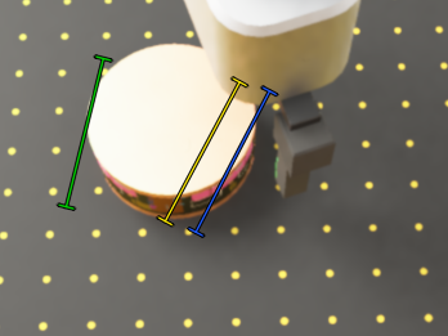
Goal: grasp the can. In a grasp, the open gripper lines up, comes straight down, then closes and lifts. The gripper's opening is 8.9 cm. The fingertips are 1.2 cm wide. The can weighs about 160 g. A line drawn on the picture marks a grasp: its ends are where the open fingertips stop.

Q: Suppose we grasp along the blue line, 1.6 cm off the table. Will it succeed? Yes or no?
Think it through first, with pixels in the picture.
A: Open fingertips: (195, 232) and (269, 91)
Way in: clear.
The fingers overlap it by 1.9 cm from their tips.
They meet a corner or a slope.
That's too steep for friction to hold.
Answer: No
